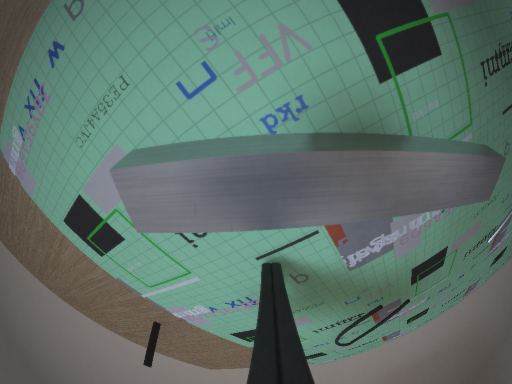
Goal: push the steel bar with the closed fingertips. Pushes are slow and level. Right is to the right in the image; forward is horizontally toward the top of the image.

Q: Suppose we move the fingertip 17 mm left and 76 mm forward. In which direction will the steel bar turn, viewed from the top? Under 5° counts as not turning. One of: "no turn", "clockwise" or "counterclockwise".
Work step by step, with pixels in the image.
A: The push goes from (270, 267) to (236, 151).
In the image, it goes mostly up.
The center of mass is at (375, 176). Projected to the push's height, it's at (370, 171).
The push's line passes left of the center of mass.
Pushing up, left of the center of mass, turns it clockwise.
Answer: clockwise

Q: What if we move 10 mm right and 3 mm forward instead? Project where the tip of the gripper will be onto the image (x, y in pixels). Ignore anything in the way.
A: (286, 264)

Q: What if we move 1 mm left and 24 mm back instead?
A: (267, 286)

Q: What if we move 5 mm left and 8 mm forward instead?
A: (262, 259)

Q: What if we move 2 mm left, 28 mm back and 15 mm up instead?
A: (266, 308)

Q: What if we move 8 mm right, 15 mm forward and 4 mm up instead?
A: (286, 257)
